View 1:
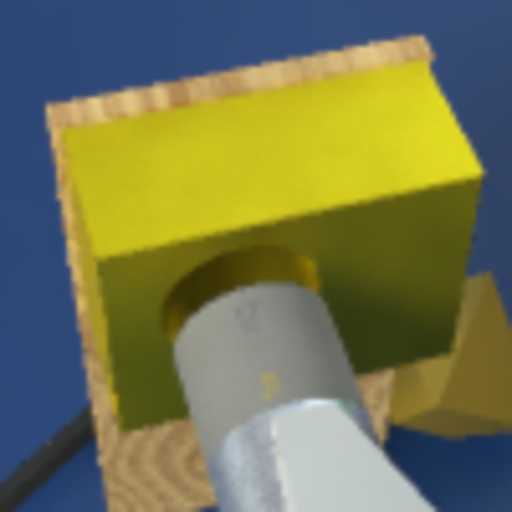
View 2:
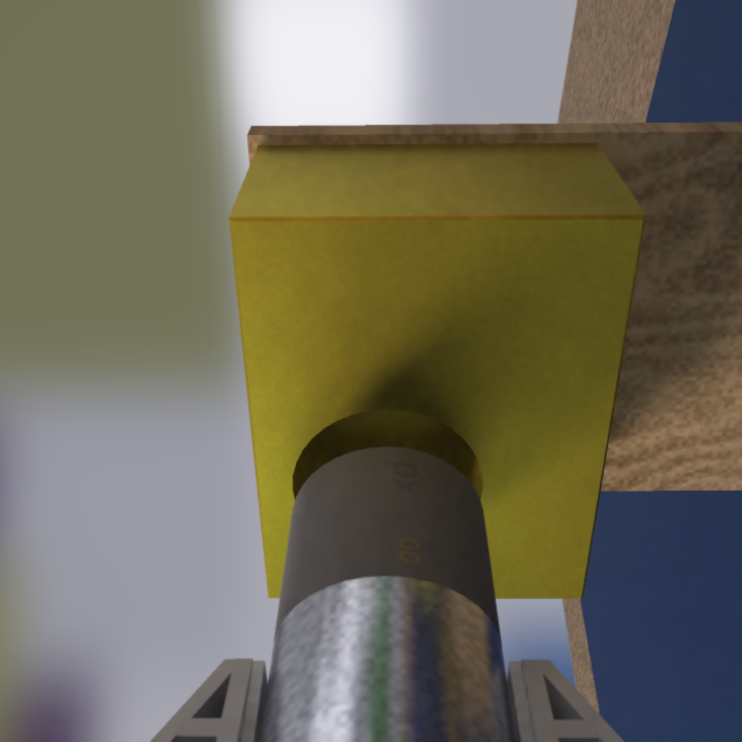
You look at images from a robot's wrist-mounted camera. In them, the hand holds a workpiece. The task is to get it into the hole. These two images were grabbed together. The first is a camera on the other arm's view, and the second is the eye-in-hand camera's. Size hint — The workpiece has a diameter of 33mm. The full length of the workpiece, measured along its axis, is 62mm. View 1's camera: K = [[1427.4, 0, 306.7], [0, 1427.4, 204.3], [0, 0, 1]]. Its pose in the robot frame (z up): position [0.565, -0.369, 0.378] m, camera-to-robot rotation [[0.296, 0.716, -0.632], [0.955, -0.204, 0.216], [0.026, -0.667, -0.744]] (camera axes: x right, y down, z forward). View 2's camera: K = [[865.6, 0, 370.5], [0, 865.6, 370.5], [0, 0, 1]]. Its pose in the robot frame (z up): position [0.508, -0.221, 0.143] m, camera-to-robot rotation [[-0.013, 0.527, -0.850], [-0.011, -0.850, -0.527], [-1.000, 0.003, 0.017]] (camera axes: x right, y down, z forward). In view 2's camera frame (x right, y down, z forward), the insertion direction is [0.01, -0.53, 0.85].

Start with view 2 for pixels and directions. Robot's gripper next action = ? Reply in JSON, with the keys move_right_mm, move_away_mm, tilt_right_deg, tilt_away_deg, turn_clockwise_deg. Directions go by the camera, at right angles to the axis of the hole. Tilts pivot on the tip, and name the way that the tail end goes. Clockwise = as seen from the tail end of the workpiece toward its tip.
{"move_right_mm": 0.0, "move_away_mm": -0.1, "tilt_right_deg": 0, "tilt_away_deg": 0, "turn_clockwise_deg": 0}
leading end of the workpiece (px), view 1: (251, 335)
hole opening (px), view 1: (240, 302)
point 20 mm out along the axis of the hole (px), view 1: (267, 377)
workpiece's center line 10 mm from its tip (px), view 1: (265, 373)
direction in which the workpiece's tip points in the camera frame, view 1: [-0.29, -0.71, 0.64]
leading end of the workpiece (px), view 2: (387, 521)
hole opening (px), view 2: (387, 488)
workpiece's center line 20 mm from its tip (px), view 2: (387, 610)
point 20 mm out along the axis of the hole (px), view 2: (387, 567)
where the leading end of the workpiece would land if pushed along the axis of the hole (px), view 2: (387, 488)
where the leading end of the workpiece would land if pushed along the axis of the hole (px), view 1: (240, 302)
